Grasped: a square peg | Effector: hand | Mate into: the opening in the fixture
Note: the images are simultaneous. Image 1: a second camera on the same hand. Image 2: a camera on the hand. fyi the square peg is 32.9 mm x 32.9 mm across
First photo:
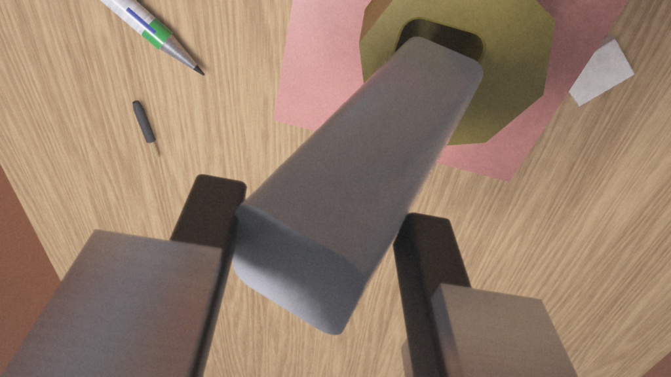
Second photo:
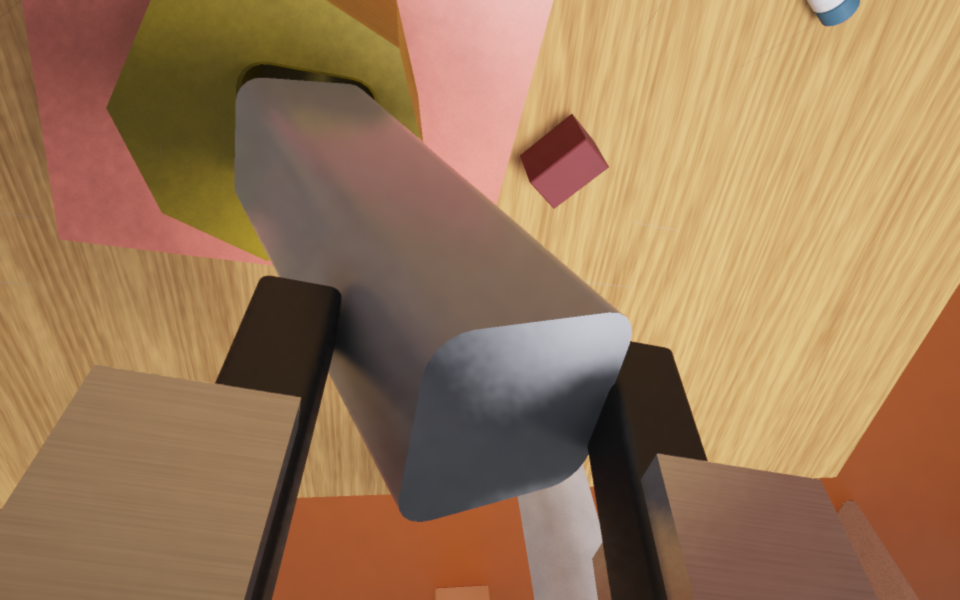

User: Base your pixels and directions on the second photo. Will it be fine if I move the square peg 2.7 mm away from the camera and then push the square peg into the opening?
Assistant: No. Swing the square peg's back end 19 degrees left and 9 degrees away from the camera, pivoting on its leading end. Then make that move, and push it straight in.
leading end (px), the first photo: (432, 85)
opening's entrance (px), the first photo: (432, 67)
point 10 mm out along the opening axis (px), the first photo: (434, 76)
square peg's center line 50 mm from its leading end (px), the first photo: (384, 148)
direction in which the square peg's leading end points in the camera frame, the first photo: [0.47, -0.58, 0.67]
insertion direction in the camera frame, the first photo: [0.11, -0.62, 0.77]
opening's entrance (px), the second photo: (306, 136)
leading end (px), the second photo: (302, 146)
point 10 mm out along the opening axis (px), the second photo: (302, 152)
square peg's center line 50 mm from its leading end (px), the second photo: (372, 235)
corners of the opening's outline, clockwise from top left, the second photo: (240, 60), (379, 86), (362, 201), (237, 183)
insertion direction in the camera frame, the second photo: [-0.11, -0.61, 0.79]
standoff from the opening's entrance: 12.3 mm
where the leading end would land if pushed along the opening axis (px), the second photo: (307, 126)
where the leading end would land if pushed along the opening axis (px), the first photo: (429, 73)
